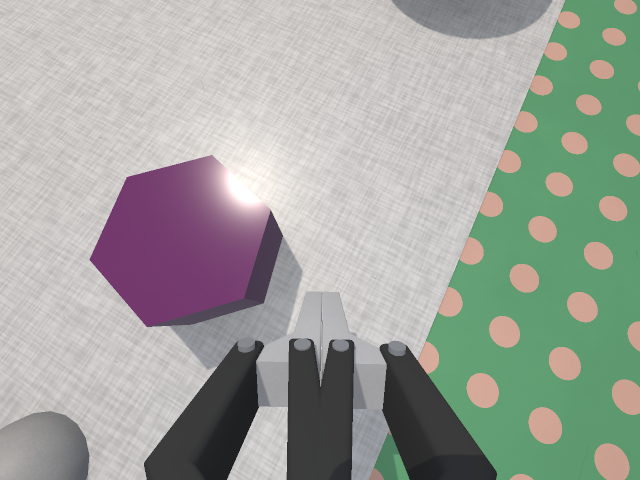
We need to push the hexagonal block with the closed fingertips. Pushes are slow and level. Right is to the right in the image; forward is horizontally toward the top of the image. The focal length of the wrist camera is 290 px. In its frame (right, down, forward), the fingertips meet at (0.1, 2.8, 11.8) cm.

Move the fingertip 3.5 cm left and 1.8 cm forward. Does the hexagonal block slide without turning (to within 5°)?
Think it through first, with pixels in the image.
The push goes from (322, 307) to (238, 264).
In the image, it goes mostly left.
The center of mass is at (201, 245). Projected to the push's height, it's at (192, 240).
The push's line passes through the center of mass.
Pushing left, through the center of mass, slides it with almost no turn.
Answer: Yes

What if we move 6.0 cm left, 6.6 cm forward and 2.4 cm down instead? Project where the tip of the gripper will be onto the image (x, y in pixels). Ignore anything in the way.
(212, 186)

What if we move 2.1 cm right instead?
(374, 307)

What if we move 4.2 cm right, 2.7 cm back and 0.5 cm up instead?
(436, 382)

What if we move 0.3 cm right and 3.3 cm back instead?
(330, 398)

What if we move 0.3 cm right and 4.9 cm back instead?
(331, 445)

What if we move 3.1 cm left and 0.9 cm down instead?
(251, 308)
